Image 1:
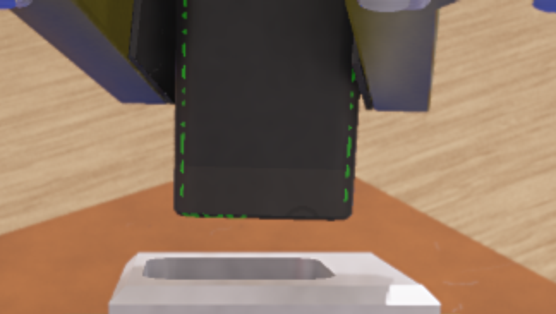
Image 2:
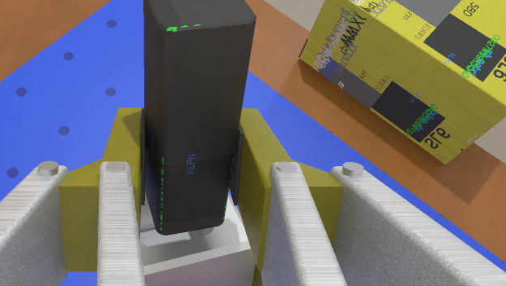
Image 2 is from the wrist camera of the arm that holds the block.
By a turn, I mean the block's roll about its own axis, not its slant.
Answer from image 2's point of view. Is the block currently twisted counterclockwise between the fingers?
Yes

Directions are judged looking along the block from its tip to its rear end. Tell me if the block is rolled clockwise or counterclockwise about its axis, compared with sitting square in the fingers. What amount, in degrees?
Clockwise, 12°
